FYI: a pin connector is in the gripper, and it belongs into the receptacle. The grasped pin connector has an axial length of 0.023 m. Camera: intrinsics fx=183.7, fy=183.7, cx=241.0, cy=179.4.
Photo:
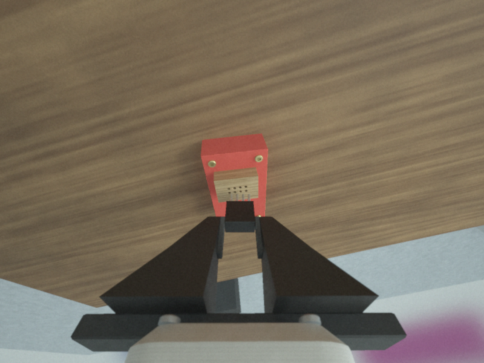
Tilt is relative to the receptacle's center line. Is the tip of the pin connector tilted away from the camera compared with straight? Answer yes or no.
yes
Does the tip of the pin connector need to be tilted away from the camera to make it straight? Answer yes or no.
no
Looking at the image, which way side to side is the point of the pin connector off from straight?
Right
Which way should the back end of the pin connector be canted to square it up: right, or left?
It should be canted right.
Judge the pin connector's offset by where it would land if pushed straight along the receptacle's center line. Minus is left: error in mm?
1.0 mm
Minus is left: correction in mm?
-1.0 mm
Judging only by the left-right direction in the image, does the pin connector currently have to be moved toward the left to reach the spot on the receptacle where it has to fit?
Yes
